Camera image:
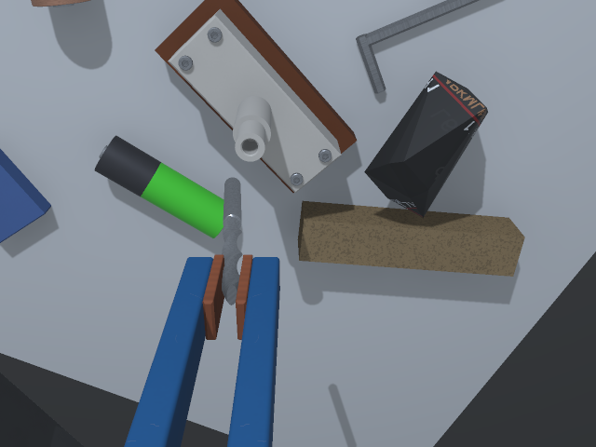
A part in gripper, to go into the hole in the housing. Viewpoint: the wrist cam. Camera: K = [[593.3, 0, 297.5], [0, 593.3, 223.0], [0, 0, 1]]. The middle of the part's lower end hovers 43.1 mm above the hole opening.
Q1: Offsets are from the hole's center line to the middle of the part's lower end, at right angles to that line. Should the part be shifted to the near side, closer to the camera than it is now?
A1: No
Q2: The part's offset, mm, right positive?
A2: -3.8 mm
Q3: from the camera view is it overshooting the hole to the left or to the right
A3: to the left
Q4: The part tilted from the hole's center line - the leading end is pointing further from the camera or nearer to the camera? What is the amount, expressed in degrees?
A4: 2 degrees further
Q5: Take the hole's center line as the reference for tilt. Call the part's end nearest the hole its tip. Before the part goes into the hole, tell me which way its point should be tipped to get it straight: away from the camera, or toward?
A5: Toward
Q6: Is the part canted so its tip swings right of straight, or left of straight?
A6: Left
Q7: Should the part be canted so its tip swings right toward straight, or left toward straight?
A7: Right
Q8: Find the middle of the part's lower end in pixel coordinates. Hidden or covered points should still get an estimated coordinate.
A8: (232, 184)
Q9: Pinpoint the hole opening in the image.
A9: (249, 147)
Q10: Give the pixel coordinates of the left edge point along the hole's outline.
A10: (242, 146)
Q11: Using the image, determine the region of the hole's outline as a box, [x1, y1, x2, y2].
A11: [242, 139, 257, 154]
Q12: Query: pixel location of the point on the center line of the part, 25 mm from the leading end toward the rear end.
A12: (232, 217)
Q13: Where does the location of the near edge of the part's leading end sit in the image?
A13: (233, 178)
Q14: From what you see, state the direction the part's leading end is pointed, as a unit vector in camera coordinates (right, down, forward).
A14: [-0.10, -0.42, 0.90]
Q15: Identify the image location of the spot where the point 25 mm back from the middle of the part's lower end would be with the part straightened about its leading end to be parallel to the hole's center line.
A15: (226, 219)
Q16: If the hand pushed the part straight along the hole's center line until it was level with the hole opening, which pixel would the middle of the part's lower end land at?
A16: (240, 140)
